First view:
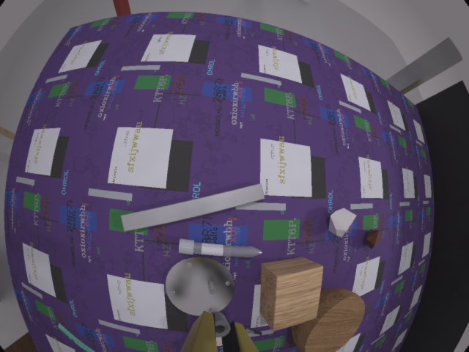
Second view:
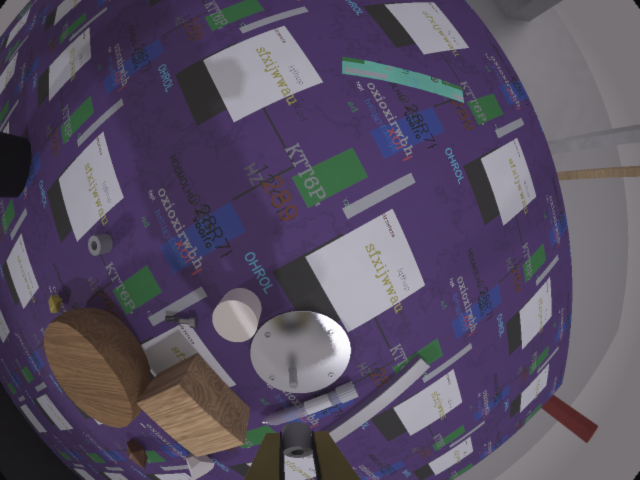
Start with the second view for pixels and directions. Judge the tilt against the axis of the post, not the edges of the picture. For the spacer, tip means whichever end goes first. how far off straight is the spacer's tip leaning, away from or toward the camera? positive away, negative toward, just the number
-9°

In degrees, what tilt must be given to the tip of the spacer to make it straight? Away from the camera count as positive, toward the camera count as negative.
+9°

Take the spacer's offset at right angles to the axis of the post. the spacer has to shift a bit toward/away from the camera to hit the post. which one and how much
away, 3.5 mm

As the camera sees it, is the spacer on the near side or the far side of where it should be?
the near side
